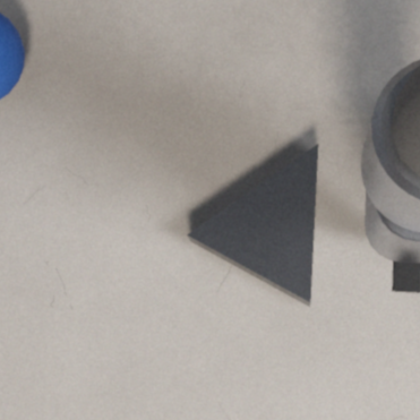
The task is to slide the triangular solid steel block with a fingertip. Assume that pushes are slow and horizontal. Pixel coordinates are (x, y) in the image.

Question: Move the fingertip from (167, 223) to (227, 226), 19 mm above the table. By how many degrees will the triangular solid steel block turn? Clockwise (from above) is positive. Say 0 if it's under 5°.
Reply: -15
